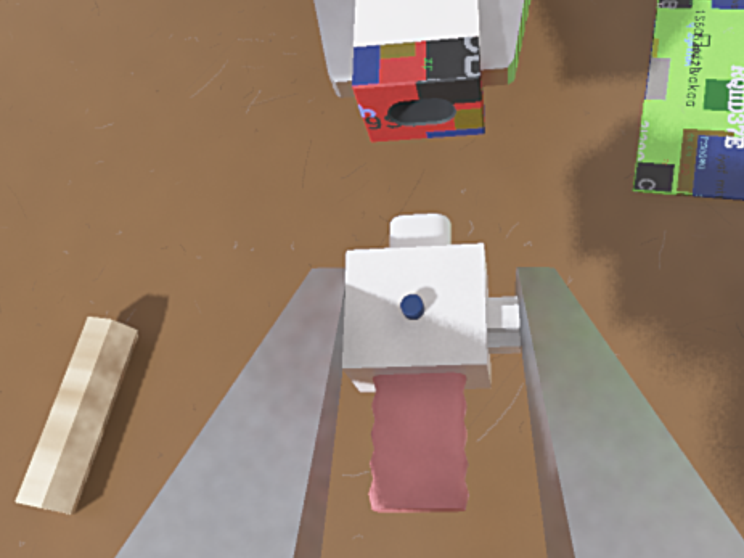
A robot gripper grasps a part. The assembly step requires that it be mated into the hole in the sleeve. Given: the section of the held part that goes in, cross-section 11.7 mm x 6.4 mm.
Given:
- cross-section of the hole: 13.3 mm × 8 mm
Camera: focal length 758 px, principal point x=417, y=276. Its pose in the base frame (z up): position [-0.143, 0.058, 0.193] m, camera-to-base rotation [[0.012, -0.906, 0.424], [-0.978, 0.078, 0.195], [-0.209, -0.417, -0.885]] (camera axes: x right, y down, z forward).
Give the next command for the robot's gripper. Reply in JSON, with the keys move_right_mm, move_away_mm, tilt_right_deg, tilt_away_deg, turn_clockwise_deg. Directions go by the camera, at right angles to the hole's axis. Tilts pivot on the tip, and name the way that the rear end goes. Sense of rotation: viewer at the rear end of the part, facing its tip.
{"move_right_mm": 0.2, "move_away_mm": 0.0, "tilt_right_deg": 0, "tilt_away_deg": 0, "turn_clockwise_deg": 0}

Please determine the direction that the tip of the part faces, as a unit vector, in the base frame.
[1.00, 0.00, 0.04]

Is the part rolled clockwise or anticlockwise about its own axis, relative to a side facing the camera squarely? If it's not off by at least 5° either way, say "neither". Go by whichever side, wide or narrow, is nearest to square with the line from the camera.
anticlockwise

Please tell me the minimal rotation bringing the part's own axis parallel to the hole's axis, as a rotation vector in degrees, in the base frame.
[0, 0, 0]

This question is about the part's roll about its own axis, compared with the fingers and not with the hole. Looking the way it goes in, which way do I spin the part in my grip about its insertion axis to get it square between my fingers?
Clockwise

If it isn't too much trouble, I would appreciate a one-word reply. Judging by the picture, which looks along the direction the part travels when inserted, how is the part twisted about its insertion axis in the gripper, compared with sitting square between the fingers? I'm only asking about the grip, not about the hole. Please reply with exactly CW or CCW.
CCW
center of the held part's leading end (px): x=420, y=222
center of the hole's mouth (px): x=421, y=112
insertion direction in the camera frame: [0.00, -0.92, 0.39]
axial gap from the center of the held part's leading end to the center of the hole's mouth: 25.3 mm
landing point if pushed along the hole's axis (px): x=420, y=112
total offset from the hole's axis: 0.2 mm
